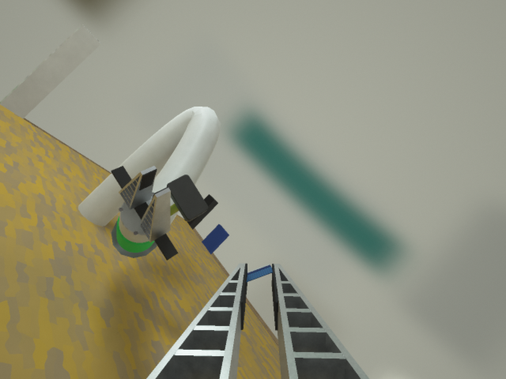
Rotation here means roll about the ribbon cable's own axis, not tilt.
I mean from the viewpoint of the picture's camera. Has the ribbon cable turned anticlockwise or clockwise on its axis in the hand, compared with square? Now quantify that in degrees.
20° anticlockwise
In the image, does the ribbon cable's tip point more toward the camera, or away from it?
away
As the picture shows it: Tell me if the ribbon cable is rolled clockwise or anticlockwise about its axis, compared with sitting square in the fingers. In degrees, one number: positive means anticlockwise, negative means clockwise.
20
